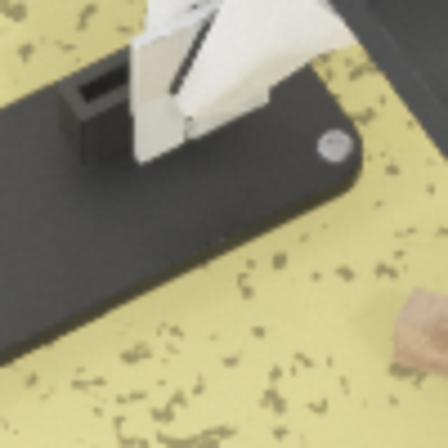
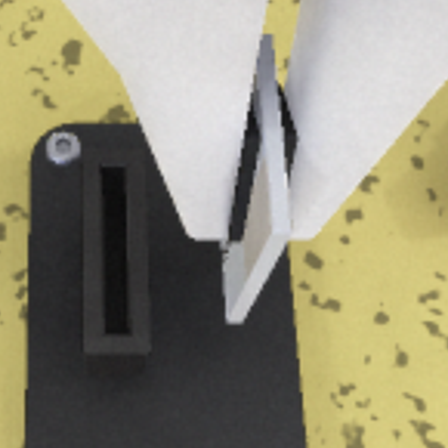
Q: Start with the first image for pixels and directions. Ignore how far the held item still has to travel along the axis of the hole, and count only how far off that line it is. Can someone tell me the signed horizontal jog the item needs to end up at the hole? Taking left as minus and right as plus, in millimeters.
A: -8.3 mm

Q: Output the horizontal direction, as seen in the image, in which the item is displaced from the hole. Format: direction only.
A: right

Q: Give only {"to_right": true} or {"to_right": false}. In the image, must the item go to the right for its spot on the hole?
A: {"to_right": false}

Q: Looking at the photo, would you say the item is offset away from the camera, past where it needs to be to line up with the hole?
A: No

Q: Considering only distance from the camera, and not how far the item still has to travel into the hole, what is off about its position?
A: It is too close to the camera
